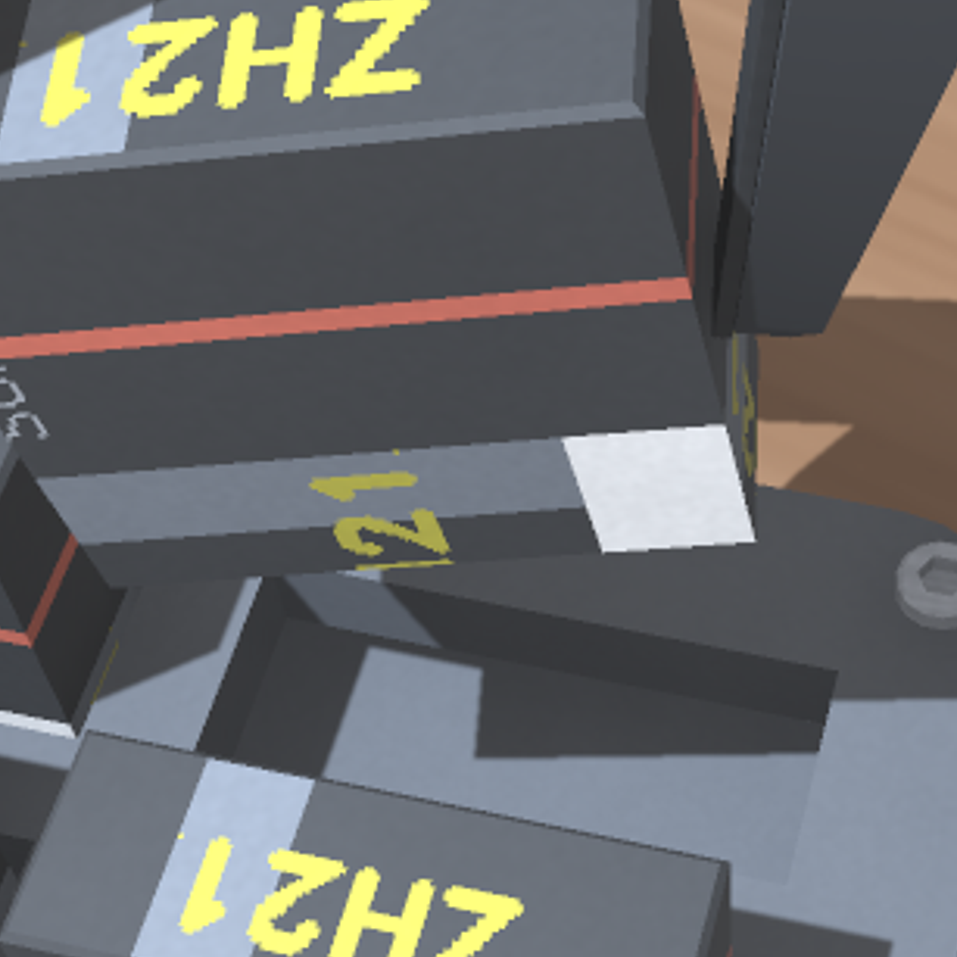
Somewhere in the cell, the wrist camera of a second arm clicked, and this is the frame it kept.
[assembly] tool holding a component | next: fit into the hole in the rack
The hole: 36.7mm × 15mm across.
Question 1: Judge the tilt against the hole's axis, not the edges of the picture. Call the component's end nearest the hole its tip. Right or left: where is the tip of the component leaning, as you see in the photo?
right

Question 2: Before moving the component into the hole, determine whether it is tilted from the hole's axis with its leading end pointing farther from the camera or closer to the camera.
closer

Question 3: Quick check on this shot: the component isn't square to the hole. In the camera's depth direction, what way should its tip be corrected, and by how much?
Away from the camera, 2°

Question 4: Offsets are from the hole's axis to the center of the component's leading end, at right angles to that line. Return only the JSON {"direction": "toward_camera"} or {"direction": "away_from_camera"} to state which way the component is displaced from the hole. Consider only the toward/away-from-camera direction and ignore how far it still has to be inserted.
{"direction": "away_from_camera"}

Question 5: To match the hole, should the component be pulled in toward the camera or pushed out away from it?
Pulled in

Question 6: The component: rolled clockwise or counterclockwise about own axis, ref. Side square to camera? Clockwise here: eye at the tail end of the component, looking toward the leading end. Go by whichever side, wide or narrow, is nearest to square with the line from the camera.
clockwise

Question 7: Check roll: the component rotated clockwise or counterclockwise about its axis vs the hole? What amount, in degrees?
counterclockwise, 12°

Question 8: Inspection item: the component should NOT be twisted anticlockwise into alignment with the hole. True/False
True
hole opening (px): [517, 716]
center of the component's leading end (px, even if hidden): [438, 473]
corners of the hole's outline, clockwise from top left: [269, 559], [838, 671], [786, 885], [189, 762]
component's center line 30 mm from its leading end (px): [252, 51]
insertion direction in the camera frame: [0.00, 0.51, 0.86]
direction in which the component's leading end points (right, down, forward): [0.16, 0.50, 0.85]
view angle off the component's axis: 39°
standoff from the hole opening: 23.4 mm
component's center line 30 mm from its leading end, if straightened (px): [361, 47]
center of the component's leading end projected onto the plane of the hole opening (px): [479, 699]
